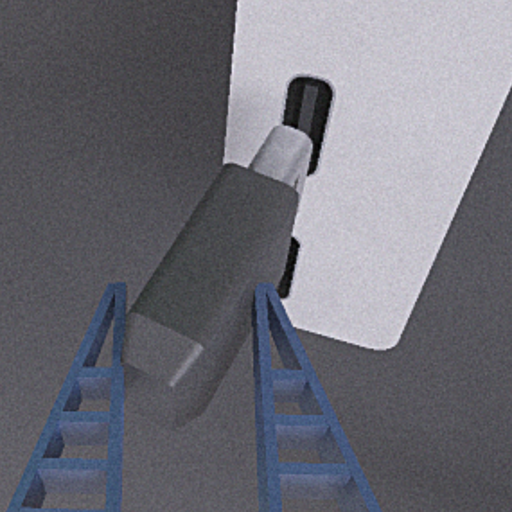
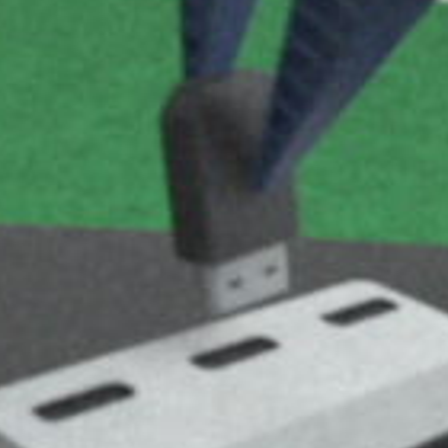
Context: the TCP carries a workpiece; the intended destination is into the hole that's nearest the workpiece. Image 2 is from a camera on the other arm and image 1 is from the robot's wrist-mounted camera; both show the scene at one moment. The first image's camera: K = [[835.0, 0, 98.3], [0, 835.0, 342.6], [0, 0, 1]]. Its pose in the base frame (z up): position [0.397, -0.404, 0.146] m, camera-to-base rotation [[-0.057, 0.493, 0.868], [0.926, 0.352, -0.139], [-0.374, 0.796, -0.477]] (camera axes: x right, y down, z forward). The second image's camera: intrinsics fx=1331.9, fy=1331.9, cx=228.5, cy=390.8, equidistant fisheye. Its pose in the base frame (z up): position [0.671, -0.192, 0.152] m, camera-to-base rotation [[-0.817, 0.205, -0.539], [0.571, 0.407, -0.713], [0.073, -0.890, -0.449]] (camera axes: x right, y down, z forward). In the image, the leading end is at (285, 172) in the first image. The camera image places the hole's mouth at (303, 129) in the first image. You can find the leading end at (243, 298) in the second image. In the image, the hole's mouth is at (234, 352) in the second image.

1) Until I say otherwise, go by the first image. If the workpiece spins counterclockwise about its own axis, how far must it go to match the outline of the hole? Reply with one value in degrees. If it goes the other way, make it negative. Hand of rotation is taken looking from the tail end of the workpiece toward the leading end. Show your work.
Across its leading end, its midline runs from (266, 164) to (305, 180)
Matched to the hole, that would run from (266, 165) to (305, 180)
So it's rolled about 1° clockwise
=> +1
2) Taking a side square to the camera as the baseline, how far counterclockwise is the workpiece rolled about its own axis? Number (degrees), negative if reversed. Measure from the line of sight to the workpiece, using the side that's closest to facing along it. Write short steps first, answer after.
Across its leading end, its midline runs from (266, 164) to (305, 180)
Square to the camera, that would run from (267, 162) to (304, 183)
So it's rolled about 13° counterclockwise
=> +13
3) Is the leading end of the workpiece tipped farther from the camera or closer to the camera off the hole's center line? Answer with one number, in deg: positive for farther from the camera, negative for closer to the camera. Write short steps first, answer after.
If it were straight, the workpiece would be seen about 46° from end-on
It's seen about 53° from end-on
Its tail end leans 53 - 46 = 7° farther from the camera, so its leading end points closer to the camera
=> -7
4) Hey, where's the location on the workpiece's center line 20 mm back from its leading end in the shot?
(234, 257)
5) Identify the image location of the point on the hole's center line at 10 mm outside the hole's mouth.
(288, 166)
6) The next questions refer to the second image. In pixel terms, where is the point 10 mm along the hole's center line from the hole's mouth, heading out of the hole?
(238, 311)
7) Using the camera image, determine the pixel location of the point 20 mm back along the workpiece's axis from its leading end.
(234, 210)
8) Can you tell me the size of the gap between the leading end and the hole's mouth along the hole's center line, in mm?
12.7
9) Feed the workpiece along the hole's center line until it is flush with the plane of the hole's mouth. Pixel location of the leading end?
(239, 351)
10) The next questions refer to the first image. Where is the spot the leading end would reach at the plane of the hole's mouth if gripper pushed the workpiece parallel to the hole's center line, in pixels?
(304, 124)
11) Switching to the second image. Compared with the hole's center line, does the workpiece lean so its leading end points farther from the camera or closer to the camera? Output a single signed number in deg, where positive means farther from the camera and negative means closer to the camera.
-3
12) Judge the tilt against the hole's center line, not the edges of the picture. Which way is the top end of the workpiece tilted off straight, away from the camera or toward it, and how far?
Away from the camera, 3 degrees
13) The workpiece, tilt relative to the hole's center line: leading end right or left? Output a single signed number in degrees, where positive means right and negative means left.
+10
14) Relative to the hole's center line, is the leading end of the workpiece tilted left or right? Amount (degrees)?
10° right
